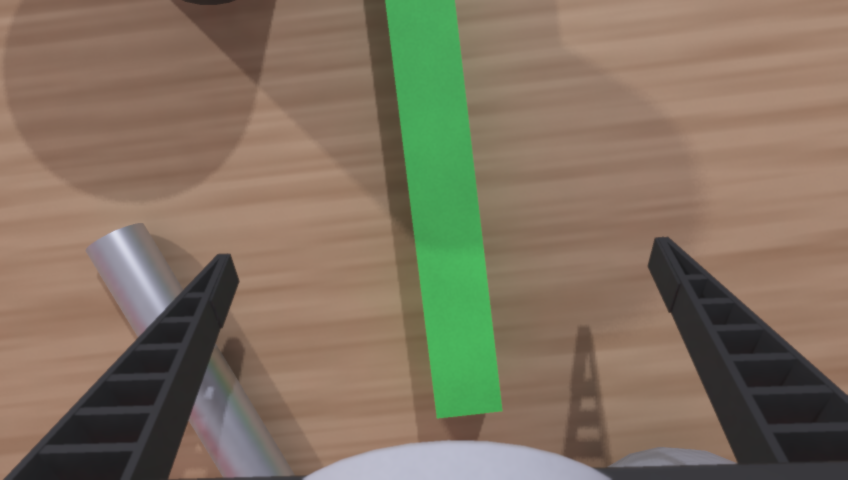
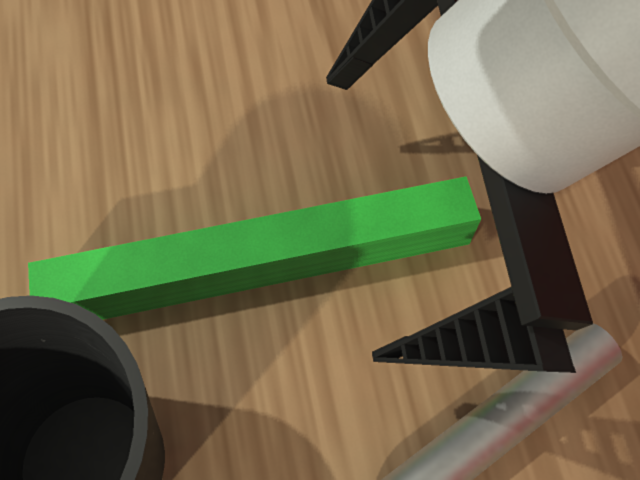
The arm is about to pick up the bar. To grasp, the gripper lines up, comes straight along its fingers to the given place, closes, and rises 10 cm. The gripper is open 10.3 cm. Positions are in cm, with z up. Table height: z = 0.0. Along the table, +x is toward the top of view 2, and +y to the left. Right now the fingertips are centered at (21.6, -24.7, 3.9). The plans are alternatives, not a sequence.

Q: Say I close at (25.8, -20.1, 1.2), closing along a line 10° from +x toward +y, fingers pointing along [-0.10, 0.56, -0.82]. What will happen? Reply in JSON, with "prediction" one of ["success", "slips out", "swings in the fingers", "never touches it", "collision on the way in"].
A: {"prediction": "collision on the way in"}

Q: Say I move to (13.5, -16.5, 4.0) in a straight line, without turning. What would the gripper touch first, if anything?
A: Nothing

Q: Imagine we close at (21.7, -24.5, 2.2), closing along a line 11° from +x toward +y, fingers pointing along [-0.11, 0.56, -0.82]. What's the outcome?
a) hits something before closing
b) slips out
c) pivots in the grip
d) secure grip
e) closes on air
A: d

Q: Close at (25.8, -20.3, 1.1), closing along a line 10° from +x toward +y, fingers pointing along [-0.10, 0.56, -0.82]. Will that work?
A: No.

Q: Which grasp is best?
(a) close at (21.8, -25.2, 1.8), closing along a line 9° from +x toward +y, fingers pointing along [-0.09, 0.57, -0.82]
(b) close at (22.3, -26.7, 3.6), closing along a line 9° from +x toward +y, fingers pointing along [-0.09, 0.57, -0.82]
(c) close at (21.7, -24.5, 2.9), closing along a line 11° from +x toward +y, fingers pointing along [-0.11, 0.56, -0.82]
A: (a)

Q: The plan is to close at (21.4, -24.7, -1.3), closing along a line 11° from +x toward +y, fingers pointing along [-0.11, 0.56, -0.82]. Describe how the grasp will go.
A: A finger hits the table on the way in.
